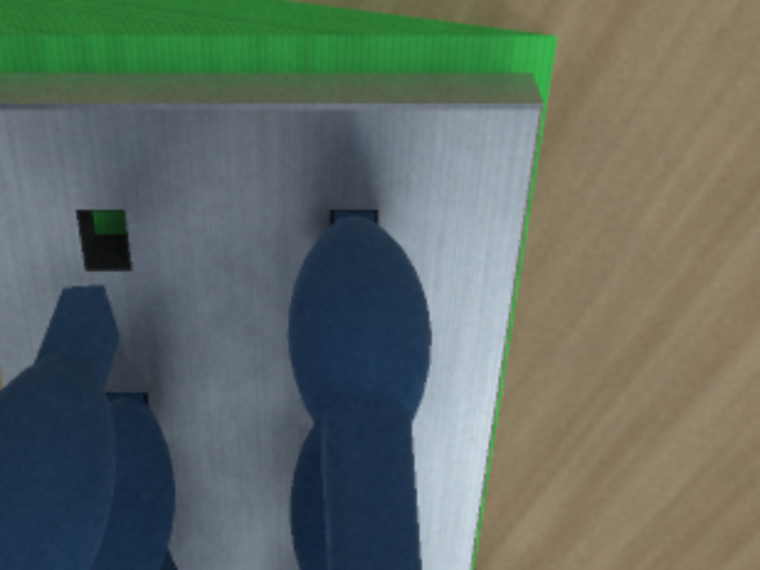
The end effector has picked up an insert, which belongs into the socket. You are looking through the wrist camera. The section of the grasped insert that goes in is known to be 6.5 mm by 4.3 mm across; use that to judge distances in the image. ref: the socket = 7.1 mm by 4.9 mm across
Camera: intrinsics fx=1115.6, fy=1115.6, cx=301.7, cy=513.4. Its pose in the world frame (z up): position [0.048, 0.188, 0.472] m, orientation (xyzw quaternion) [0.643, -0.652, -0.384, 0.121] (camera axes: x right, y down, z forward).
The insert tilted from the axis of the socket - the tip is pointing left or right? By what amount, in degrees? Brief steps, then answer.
Tip at [92, 311]
30 mm back along its center line: [19, 522]
If it were straight, that would be at [44, 513]
The difference has a component of 21.8 px left
At about 12.21 px/mm, that's 21.8 / 12.21 = 1.8 mm
Its back end leans asin(1.8 / 30) = 3° that way, so its tip points right
Answer: 3 degrees right

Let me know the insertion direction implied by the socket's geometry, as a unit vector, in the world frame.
[0.05, 0.33, -0.94]

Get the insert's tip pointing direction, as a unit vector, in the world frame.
[0.08, 0.25, -0.96]

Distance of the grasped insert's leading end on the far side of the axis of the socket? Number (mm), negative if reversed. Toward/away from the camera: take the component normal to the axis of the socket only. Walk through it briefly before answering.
Tip at [92, 311], socket at [104, 241]
Gap along the axis ≈ 10.8 mm
Pushed straight in, it lands at [106, 255]
Its miss has a component of 13.3 px farther from the camera
Scale that way ≈ 7.88 px/mm
Offset = 13.3 / 7.88 = 1.7 mm
Answer: 1.7

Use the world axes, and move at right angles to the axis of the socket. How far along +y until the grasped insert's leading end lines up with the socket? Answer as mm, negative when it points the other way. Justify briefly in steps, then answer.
Move right ≈ -0.5 mm, along [-0.45, -0.83, -0.32]
Move farther from the camera ≈ -1.7 mm, along [-0.89, 0.44, 0.11]
y: -0.5 × -0.83 + -1.7 × 0.44 = -0.3 mm
Answer: -0.3

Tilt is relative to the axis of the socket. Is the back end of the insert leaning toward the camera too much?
No

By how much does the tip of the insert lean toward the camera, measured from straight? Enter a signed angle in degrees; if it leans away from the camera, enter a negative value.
4°

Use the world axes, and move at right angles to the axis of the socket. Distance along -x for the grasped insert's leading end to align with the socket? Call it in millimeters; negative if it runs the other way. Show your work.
Move right ≈ -0.5 mm, along [-0.45, -0.83, -0.32]
Move farther from the camera ≈ -1.7 mm, along [-0.89, 0.44, 0.11]
x: -0.5 × -0.45 + -1.7 × -0.89 = 1.7 mm
Answer: -1.7

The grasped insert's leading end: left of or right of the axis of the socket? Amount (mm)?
0.5 mm right

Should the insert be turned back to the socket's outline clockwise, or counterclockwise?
clockwise

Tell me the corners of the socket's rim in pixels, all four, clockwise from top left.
[77, 211], [123, 211], [130, 269], [86, 269]

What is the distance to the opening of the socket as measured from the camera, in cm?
12.7 cm

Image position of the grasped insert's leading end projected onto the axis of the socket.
[91, 296]
